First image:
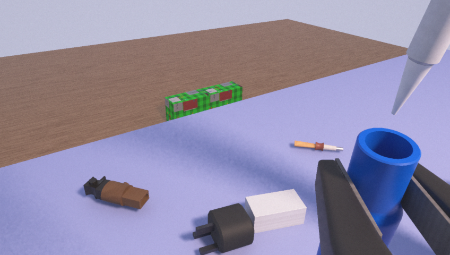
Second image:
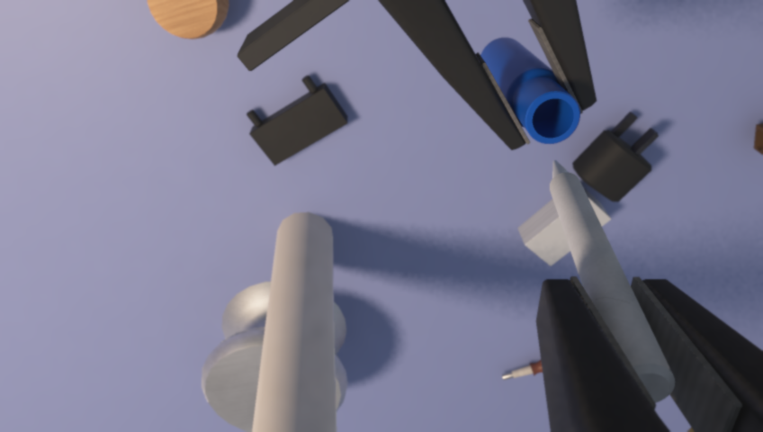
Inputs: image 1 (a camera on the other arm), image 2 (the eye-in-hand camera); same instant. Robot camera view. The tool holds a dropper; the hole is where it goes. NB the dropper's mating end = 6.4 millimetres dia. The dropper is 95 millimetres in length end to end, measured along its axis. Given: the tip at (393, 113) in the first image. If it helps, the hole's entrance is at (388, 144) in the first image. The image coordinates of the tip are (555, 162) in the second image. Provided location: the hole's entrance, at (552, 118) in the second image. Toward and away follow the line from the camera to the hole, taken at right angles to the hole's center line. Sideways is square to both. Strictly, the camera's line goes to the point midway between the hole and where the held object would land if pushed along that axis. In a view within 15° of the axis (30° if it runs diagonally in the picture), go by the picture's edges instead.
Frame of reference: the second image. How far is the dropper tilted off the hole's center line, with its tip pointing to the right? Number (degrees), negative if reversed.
6
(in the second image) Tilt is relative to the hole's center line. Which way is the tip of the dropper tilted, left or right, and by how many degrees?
Right, 6 degrees
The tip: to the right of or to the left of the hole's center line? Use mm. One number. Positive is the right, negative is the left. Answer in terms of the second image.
2
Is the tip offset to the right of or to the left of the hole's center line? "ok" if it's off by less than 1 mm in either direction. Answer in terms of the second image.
right
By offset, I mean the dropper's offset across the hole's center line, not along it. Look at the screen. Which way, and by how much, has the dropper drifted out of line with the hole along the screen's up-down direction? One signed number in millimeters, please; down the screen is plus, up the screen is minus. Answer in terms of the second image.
+13 mm
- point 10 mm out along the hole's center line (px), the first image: (400, 112)
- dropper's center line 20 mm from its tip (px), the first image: (425, 50)
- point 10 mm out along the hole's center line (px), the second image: (562, 128)
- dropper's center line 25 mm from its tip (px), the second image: (569, 196)
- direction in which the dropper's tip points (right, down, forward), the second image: [0.13, -0.44, 0.89]
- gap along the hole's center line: 2 mm
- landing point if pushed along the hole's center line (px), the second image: (553, 159)
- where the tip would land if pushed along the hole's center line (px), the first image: (391, 119)
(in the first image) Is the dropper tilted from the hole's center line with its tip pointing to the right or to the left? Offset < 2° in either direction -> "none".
left
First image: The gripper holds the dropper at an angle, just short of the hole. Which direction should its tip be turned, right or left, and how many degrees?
Right, 6 degrees
